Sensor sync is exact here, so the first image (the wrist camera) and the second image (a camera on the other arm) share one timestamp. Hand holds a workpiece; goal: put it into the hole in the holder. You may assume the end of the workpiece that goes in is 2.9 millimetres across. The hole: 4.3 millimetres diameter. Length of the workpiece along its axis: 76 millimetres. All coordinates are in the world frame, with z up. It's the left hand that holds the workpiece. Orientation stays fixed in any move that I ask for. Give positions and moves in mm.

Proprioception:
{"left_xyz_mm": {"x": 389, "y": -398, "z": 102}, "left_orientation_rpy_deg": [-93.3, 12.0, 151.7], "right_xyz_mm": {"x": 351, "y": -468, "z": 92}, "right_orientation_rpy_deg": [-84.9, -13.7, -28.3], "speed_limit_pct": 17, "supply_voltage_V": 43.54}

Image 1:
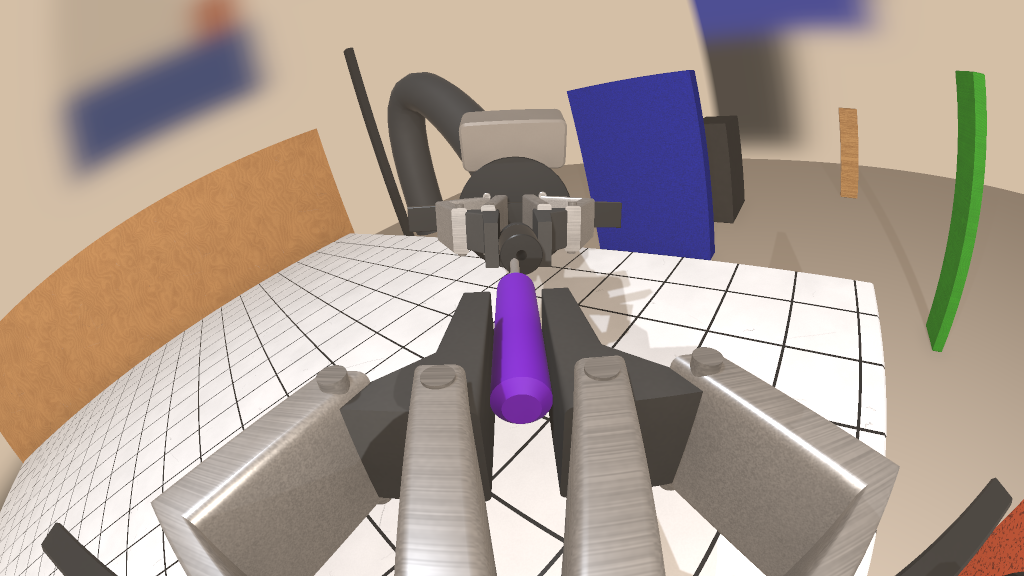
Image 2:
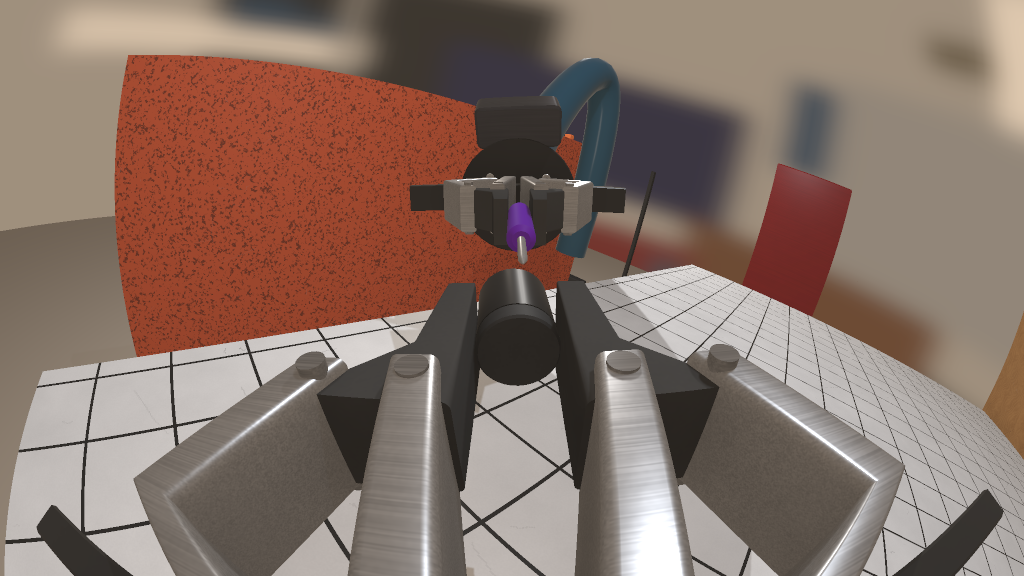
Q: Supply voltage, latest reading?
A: 43.54 V
